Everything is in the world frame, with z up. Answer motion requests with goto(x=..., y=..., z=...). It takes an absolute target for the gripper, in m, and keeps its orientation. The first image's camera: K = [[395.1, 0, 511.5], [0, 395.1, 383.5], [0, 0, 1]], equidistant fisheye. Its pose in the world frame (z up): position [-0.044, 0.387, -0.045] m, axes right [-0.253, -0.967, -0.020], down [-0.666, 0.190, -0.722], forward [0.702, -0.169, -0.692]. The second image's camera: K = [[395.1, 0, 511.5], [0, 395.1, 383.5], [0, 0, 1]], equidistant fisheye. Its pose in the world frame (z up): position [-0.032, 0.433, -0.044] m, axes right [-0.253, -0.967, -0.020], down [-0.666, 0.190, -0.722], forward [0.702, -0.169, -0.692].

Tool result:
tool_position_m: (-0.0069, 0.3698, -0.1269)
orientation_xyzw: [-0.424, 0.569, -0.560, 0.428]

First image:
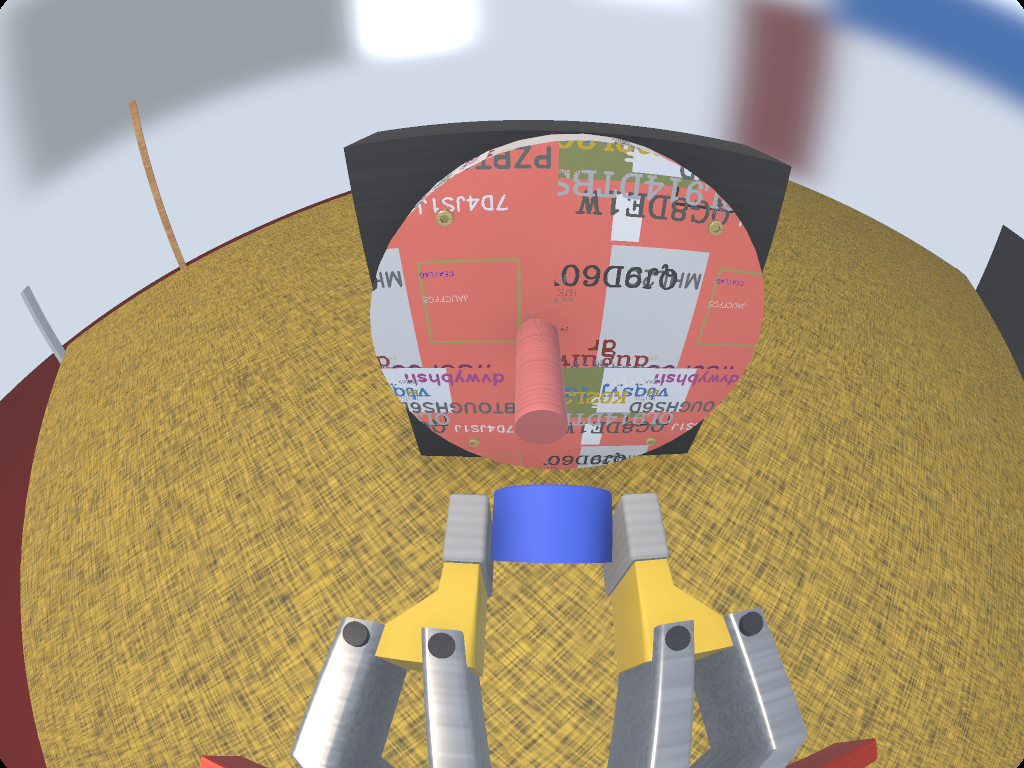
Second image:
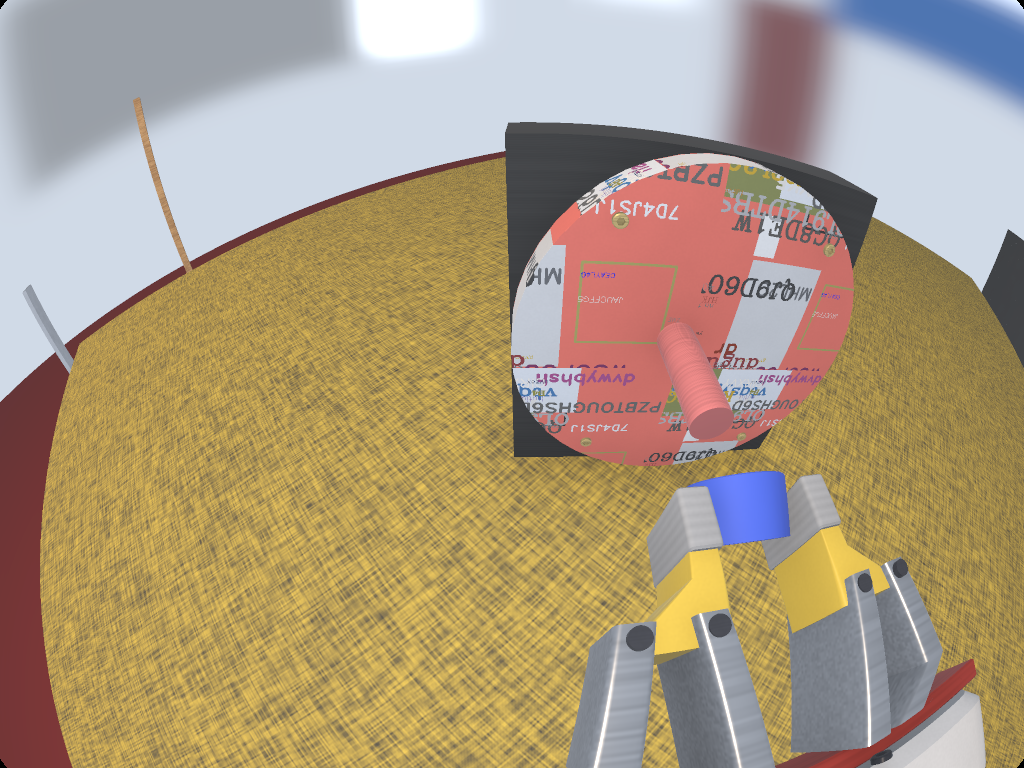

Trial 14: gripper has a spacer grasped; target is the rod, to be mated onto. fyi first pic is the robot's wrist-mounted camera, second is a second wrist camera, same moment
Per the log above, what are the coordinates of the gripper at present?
(-0.0069, 0.3698, -0.1269)
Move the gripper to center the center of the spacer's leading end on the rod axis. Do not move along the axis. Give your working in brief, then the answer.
Now at (-0.0069, 0.3698, -0.1269)
Move by (0.0006, 0.0022, 0.0028)
x: -0.0069 + 0.0006 = -0.0063
y: 0.3698 + 0.0022 = 0.3720
z: -0.1269 + 0.0028 = -0.1241
Answer: goto(x=-0.0063, y=0.3720, z=-0.1241)
